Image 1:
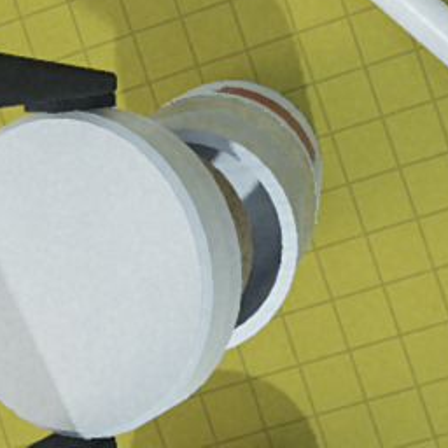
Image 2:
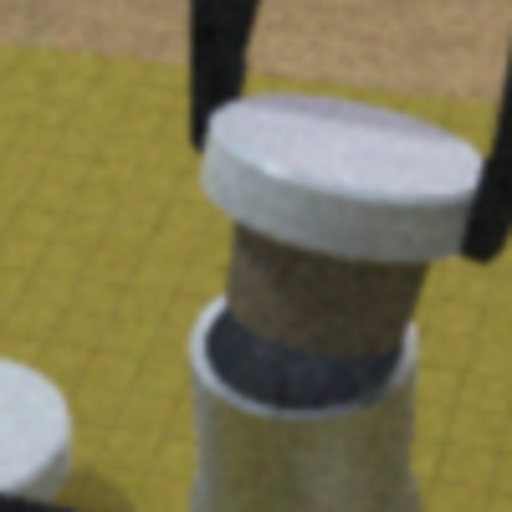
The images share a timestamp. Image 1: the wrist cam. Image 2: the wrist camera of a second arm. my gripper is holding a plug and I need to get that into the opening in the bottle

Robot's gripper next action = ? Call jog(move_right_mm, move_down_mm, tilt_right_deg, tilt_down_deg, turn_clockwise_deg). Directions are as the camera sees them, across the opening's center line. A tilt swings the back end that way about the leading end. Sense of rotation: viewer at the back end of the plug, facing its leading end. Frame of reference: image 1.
jog(1.7, 1.2, 20, 1, 0)
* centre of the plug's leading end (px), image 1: (165, 240)
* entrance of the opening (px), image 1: (181, 242)
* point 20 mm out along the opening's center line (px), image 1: (160, 273)
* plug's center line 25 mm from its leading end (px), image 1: (70, 271)
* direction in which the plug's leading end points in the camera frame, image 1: [0.48, 0.00, 0.88]
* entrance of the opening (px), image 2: (303, 343)
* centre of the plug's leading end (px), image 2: (316, 314)
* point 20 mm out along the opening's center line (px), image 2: (302, 235)
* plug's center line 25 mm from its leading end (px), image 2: (351, 155)
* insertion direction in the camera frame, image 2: [0.03, 0.70, 0.71]
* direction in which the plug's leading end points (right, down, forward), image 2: [-0.18, 0.86, 0.48]
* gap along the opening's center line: 0.0049 m
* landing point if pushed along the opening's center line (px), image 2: (316, 339)
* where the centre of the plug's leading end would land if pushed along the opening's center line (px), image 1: (170, 234)
